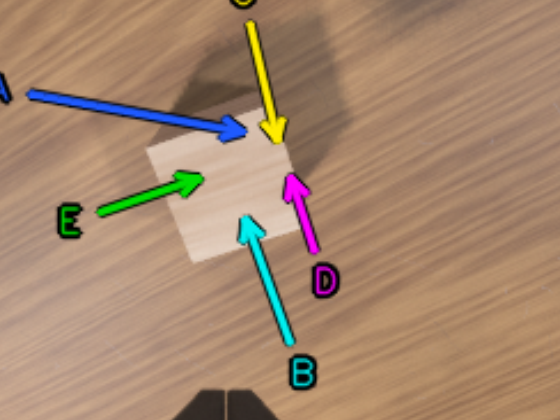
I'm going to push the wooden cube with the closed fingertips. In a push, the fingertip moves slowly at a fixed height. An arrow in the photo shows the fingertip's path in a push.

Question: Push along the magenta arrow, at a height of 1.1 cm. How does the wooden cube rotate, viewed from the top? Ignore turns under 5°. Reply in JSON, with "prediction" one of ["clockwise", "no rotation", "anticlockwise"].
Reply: {"prediction": "anticlockwise"}
